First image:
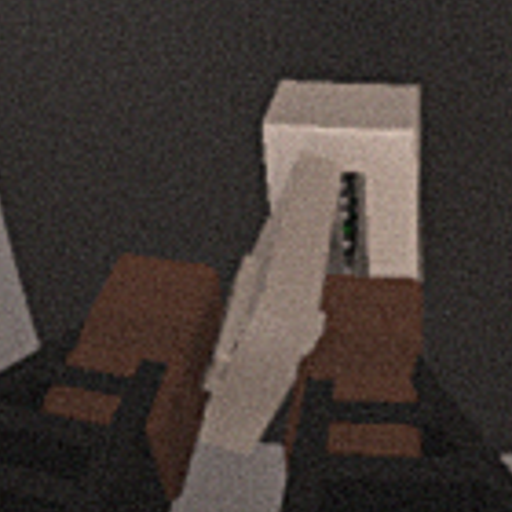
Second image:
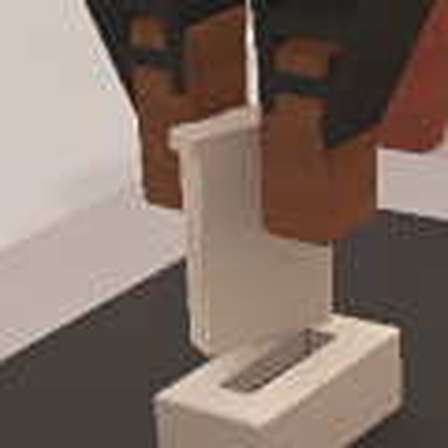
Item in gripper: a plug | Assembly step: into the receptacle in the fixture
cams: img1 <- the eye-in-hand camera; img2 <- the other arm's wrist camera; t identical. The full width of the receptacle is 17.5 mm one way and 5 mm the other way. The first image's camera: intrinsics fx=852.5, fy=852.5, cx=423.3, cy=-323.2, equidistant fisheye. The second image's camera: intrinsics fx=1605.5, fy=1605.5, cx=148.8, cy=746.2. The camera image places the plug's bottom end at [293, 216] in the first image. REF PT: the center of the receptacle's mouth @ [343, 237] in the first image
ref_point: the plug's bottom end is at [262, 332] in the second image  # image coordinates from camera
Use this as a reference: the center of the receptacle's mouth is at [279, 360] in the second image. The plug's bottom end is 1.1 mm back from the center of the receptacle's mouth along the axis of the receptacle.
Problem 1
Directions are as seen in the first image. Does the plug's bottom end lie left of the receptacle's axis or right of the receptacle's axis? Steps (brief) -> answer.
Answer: Leading end at [293, 216], receptacle at [343, 237]
Gap along the axis ≈ 1.1 mm
Pushed straight in, it lands at [295, 210]
Its miss has a component of 53.5 px left
Scale that way ≈ 9.83 px/mm
Offset = 53.5 / 9.83 = 5.4 mm
=> left
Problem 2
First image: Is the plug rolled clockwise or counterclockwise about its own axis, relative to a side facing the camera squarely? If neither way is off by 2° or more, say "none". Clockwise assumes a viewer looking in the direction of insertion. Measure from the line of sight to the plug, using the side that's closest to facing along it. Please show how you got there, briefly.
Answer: Across its leading end, its midline runs from [272, 208] to [314, 224]
Square to the camera, that would run from [271, 211] to [315, 221]
So it's rolled about 9° clockwise
=> clockwise
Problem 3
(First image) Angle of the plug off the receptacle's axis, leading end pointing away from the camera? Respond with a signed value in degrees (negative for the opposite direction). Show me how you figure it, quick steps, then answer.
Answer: Leading end at [293, 216]
20 mm back along its center line: [261, 348]
If it were straight, that would be at [252, 347]
The difference has a component of 2.0 px closer to the camera
At about 7.53 px/mm, that's 2.0 / 7.53 = 0.3 mm
Its back end leans asin(0.3 / 20) = 1° that way, so its leading end points farther from the camera
=> 1
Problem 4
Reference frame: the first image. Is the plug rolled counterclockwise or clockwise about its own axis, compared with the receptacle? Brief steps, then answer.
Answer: Across its leading end, its midline runs from [272, 208] to [314, 224]
Matched to the receptacle, that would run from [271, 215] to [315, 217]
So it's rolled about 23° clockwise
=> clockwise
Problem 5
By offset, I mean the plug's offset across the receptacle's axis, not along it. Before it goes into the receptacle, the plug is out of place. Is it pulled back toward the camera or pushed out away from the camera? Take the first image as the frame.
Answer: Pulled back
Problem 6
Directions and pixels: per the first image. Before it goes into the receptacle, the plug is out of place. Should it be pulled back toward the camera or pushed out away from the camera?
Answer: Pushed out
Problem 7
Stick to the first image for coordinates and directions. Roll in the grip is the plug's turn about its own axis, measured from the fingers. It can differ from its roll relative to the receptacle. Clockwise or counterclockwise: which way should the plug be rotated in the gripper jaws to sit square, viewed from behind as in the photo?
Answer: Counterclockwise
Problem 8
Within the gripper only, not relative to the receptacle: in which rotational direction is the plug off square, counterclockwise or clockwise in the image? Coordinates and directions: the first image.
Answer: Clockwise
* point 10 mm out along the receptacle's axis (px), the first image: [330, 298]
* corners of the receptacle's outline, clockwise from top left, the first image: [314, 170], [364, 172], [370, 298], [324, 295]
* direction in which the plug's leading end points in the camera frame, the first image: [0.00, 0.00, 1.00]
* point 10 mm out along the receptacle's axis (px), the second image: [274, 277]
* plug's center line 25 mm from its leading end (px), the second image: [256, 116]
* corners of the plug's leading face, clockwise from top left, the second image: [190, 344], [314, 307], [334, 320], [208, 358]
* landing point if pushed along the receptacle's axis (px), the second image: [263, 341]
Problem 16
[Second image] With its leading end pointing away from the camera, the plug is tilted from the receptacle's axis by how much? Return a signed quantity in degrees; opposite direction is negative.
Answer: 1
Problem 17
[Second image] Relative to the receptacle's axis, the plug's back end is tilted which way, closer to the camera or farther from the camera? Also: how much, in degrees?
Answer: closer, 1°
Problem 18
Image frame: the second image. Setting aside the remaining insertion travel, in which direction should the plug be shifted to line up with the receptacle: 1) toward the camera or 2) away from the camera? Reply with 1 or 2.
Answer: 1
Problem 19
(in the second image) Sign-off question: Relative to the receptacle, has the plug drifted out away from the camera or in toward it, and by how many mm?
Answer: Out away from the camera, 5.6 mm
